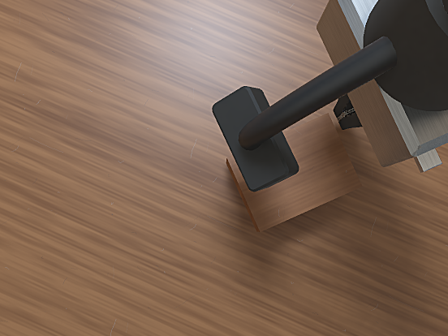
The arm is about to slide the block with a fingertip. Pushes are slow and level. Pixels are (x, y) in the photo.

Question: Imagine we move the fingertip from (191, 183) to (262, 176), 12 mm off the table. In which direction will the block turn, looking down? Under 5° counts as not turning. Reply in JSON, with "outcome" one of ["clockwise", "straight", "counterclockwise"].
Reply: {"outcome": "straight"}
